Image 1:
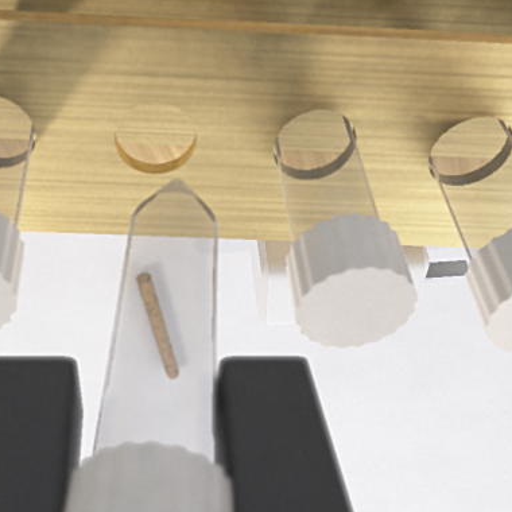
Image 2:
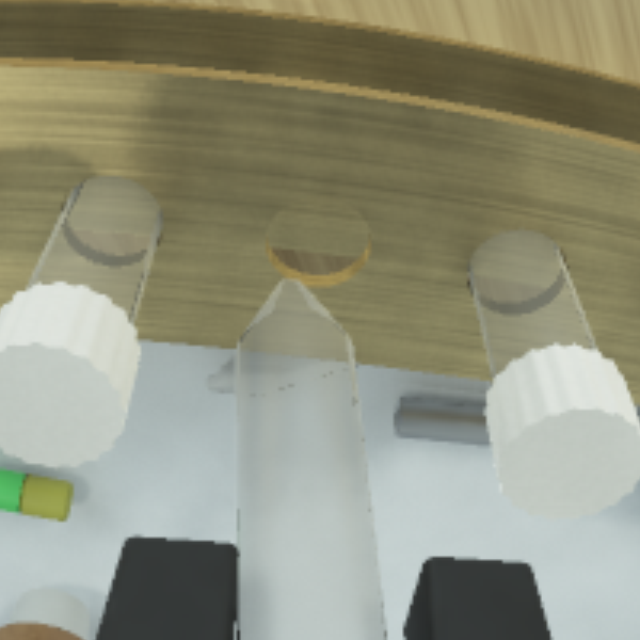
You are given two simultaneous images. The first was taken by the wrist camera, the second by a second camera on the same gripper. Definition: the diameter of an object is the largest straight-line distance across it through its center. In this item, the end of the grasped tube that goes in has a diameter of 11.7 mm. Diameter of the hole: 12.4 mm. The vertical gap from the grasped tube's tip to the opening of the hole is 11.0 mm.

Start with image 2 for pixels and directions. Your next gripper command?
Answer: Swing the grasped tube's back end 3.8° to the left and 6.5° nearer to the camera, pivoting on its tip. Move the grasped tube 3 mm to the right and 1 mm further from the camera. Then guide it straight in.
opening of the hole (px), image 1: (155, 140)
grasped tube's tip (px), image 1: (177, 187)
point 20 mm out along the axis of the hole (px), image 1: (156, 228)
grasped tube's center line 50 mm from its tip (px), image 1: (152, 480)
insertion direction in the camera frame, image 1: [0.00, -0.79, 0.61]
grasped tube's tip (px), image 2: (290, 288)
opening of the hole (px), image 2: (318, 243)
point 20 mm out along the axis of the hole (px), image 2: (317, 342)
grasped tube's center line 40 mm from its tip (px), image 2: (310, 616)
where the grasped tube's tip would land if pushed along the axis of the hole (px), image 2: (293, 238)
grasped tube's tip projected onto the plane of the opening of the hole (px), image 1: (175, 142)
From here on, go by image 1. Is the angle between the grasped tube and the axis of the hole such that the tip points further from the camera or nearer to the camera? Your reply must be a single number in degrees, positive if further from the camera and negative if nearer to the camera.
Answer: 6.5
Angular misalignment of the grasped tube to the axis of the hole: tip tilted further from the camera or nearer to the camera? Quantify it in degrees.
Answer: further, 6.5°
